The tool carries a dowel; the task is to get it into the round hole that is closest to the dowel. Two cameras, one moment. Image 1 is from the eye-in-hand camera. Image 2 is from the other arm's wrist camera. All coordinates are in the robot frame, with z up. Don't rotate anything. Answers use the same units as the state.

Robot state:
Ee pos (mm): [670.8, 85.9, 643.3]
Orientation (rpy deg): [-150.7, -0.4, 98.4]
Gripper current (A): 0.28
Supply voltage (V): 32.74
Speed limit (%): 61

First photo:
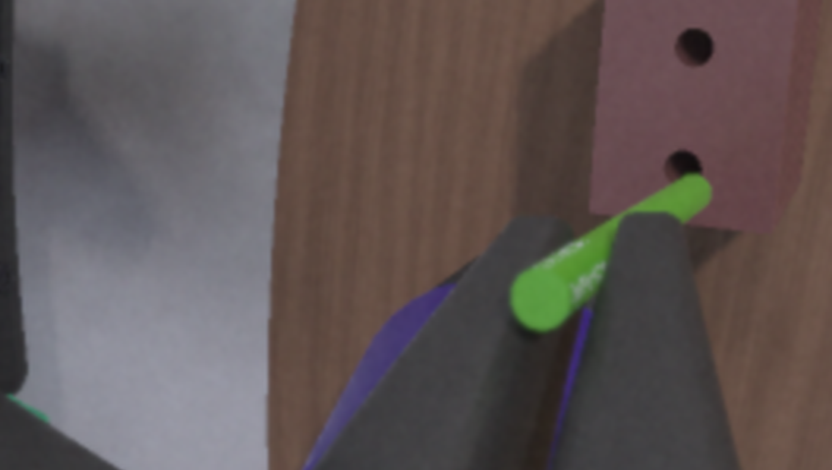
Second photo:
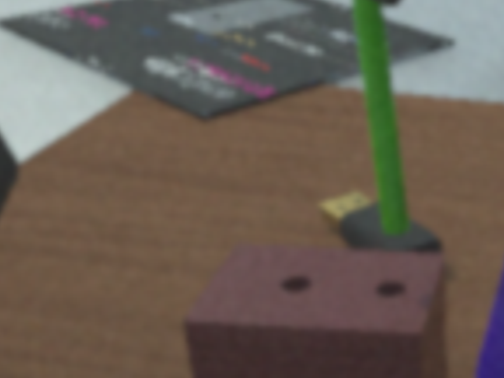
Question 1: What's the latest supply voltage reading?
32.74 V

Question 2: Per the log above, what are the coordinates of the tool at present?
[670.8, 85.9, 643.3]
